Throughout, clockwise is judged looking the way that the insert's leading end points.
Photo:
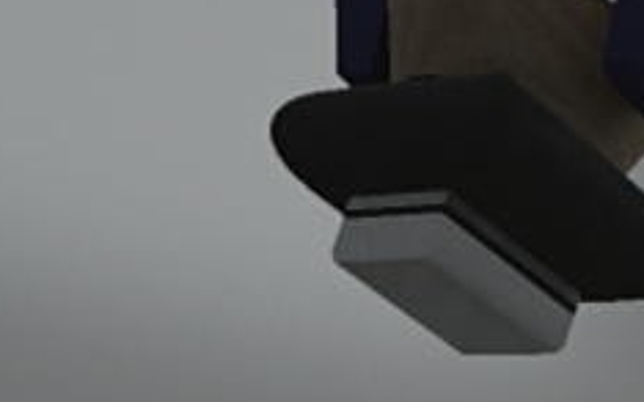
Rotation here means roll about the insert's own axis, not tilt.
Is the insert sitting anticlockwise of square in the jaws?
no
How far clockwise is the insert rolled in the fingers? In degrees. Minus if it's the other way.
10
